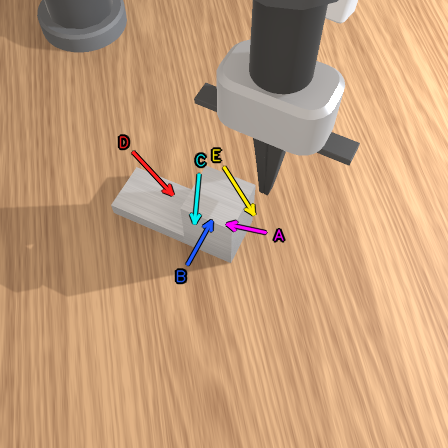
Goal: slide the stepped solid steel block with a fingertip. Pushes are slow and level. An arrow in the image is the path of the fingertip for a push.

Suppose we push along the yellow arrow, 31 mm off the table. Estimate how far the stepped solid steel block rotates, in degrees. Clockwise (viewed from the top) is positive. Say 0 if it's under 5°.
15
